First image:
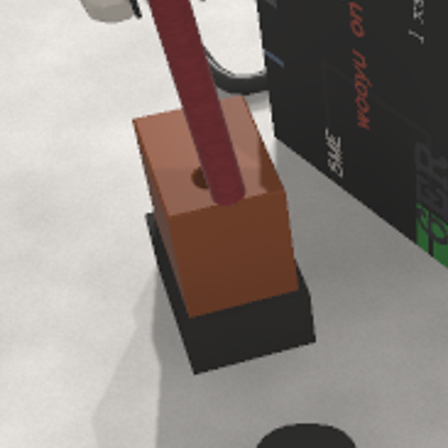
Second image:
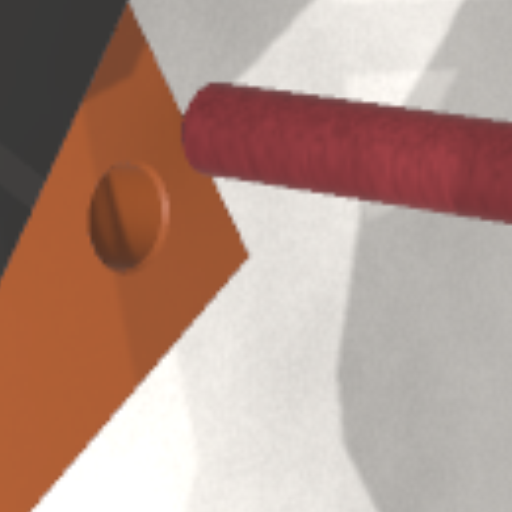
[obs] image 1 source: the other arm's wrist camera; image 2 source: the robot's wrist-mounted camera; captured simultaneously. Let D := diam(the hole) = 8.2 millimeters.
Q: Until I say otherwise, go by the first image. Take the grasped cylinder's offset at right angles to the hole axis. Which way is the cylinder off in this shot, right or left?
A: It's off to the right.
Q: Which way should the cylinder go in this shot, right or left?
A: It should go left.
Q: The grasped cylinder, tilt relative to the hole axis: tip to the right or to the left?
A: Right
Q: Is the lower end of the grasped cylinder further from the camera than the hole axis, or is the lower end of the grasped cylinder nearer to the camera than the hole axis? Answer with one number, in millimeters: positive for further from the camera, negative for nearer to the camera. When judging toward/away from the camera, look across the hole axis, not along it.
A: -9.2
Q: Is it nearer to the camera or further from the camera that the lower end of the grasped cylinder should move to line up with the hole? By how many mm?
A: Further, 9.2 mm
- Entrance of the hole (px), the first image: (211, 176)
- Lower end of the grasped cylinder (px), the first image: (229, 195)
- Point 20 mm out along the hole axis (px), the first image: (197, 102)
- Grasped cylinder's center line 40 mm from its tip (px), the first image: (180, 39)
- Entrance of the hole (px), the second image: (129, 216)
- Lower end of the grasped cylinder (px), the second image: (206, 127)
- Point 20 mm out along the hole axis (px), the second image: (330, 230)
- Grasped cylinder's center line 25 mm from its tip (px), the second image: (467, 166)
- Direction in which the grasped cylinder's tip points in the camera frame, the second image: [-0.86, -0.10, 0.50]
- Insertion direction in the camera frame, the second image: [-0.84, -0.02, 0.54]
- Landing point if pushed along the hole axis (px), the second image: (189, 126)
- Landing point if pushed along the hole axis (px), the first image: (230, 202)
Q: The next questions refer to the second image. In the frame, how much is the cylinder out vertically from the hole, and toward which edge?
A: 7.4 mm, toward the top edge
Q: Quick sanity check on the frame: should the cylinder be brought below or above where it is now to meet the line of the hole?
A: Below
